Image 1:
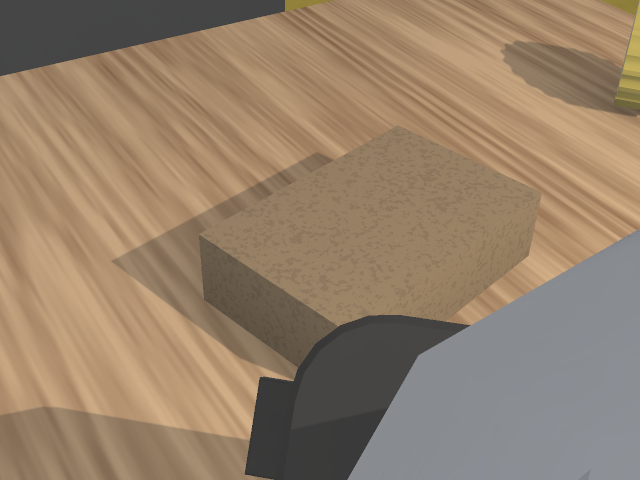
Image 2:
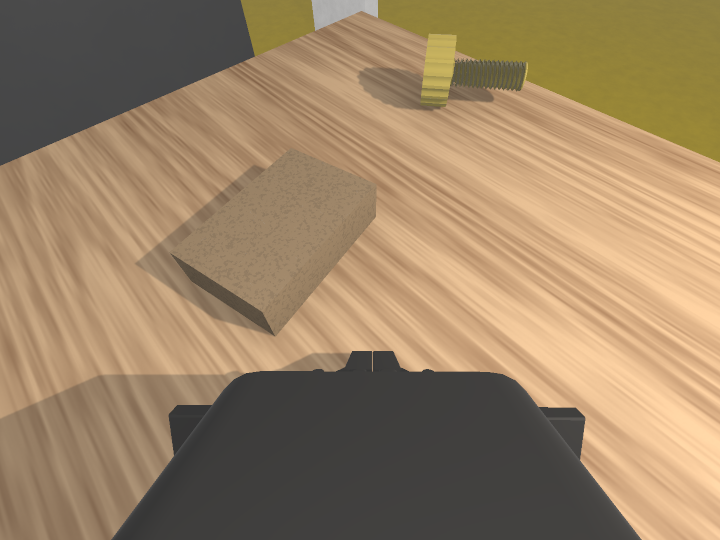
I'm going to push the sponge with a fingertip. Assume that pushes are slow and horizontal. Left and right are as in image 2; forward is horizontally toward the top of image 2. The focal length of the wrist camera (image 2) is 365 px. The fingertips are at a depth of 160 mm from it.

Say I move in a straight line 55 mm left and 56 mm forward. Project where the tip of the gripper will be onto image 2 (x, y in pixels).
(266, 259)

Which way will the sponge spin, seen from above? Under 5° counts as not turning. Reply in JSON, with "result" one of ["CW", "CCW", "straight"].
{"result": "CW"}

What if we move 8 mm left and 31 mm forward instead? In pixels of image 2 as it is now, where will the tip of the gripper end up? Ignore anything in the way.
(355, 298)
